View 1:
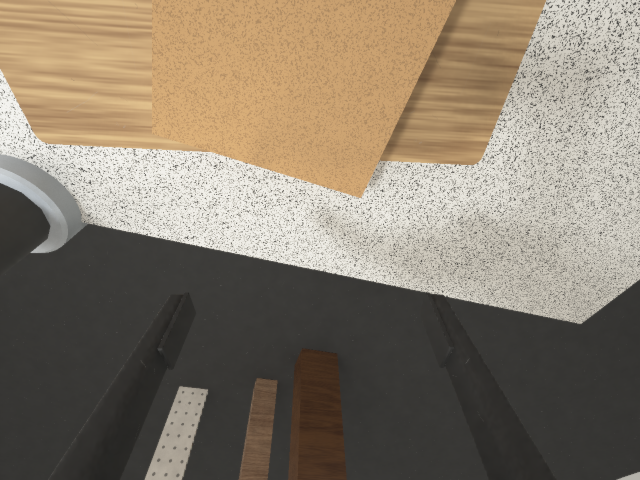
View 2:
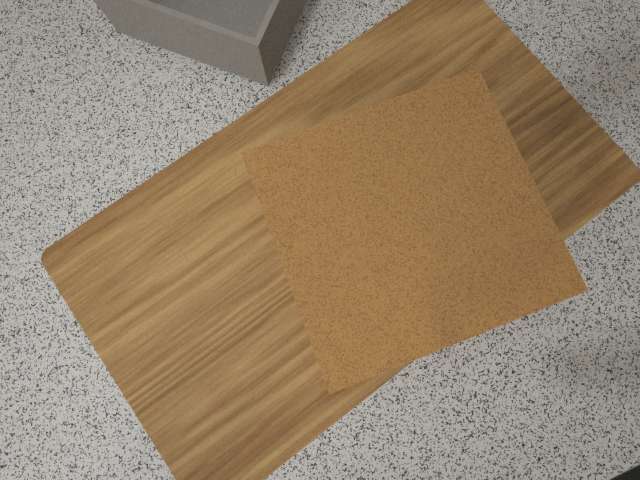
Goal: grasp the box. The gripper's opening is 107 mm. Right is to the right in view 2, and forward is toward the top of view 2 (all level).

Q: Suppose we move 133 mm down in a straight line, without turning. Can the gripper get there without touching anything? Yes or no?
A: Yes
